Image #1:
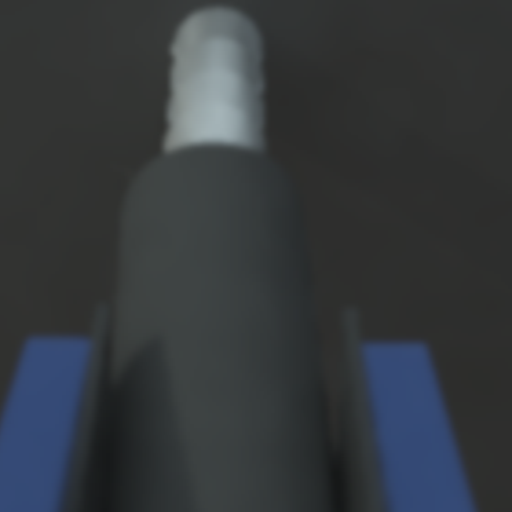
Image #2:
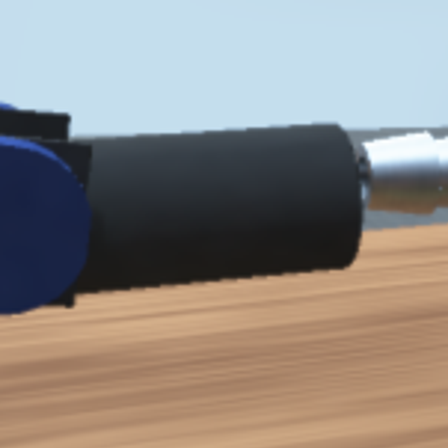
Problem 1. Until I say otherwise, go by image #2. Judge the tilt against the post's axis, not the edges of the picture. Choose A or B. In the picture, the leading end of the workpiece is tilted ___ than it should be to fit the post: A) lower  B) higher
B
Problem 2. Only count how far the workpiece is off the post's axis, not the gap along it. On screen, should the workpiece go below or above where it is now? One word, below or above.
above
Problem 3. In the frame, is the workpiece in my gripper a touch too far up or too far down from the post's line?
down
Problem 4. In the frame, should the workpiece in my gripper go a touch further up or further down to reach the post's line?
up
